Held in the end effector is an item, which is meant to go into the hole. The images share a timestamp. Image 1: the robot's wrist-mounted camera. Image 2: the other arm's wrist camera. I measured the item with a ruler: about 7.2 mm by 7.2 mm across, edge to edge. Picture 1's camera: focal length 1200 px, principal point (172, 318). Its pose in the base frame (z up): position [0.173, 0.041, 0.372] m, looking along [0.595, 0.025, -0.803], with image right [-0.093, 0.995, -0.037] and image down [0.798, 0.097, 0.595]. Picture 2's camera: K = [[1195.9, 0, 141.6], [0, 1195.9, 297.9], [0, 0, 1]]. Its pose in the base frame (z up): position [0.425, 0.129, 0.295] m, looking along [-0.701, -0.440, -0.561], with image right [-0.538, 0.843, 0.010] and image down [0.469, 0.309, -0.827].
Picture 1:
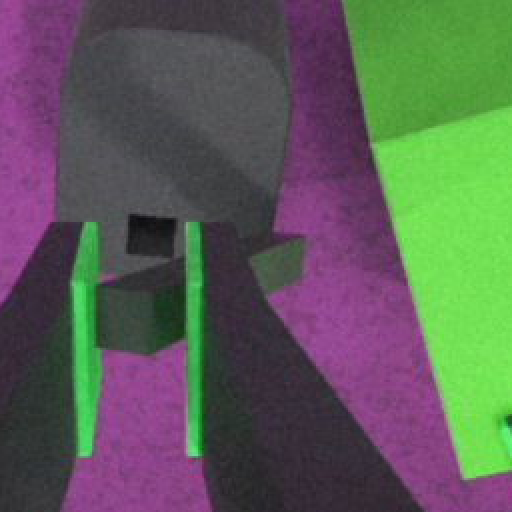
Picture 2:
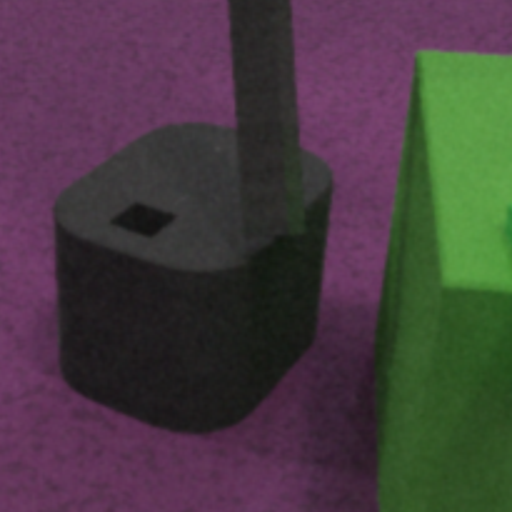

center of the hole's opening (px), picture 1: (151, 236)
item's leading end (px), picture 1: (283, 254)
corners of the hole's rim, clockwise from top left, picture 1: (128, 214), (177, 218), (172, 259), (125, 254)
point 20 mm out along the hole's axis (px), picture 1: (144, 305)
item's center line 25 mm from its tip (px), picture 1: (241, 271)
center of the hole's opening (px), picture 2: (143, 219)
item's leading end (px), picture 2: (274, 236)
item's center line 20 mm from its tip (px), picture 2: (266, 103)
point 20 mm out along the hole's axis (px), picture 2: (144, 104)
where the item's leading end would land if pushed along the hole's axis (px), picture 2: (273, 256)
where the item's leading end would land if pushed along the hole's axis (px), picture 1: (282, 242)
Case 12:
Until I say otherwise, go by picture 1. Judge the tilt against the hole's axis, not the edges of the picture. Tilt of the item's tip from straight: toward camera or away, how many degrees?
Away, 27°
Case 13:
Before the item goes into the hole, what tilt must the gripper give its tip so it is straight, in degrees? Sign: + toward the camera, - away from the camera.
+27°
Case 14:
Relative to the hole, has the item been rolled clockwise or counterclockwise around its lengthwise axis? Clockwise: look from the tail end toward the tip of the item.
counterclockwise
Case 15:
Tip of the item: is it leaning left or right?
Right.
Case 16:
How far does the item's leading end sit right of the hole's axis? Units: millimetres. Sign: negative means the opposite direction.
22.5
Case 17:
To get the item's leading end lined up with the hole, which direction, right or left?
left
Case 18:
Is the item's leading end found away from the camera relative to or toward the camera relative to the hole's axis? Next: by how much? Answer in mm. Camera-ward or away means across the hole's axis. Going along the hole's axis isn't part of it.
away, 0.8 mm
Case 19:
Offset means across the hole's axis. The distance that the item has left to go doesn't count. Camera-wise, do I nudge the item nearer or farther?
nearer
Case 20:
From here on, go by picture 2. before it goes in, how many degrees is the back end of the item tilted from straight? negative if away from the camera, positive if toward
-31°
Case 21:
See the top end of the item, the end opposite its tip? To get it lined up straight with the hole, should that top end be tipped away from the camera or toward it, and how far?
Toward the camera, 31 degrees.
